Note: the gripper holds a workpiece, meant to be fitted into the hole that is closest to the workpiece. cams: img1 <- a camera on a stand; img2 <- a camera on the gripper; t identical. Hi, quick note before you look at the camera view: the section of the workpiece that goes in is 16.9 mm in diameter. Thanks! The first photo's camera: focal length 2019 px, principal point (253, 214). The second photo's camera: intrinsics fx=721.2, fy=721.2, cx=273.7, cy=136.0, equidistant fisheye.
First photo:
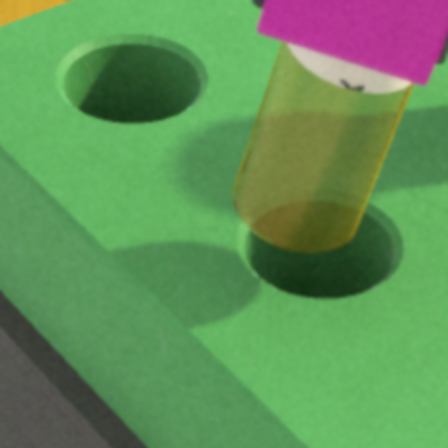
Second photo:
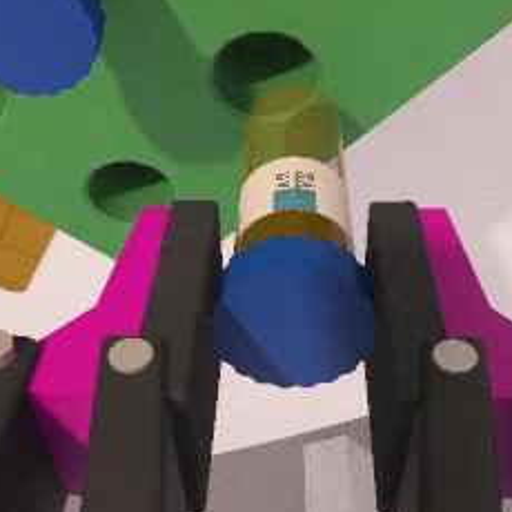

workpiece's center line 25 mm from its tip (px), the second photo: (294, 196)
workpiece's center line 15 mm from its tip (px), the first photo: (325, 124)
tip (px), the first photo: (293, 212)
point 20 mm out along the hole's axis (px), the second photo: (264, 148)
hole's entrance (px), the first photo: (320, 242)
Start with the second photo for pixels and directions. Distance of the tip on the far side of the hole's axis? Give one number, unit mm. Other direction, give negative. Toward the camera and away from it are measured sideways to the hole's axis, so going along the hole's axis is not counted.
3
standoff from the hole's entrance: 9 mm
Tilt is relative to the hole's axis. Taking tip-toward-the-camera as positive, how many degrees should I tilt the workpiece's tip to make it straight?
12 degrees
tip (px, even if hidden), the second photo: (294, 122)
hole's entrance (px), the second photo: (265, 79)
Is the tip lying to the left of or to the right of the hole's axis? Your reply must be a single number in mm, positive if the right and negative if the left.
5
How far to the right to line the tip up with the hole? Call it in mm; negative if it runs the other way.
-5
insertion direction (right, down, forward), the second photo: [0.00, -0.66, 0.75]
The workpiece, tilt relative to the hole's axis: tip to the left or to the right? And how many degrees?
right, 1°
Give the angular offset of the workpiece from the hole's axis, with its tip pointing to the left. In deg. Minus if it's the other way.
-1
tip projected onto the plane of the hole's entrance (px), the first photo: (289, 265)
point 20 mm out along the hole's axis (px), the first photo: (329, 124)
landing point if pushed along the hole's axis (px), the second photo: (293, 92)
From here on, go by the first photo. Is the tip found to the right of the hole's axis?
no
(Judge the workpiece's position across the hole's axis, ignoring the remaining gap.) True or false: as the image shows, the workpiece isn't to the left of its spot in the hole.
False
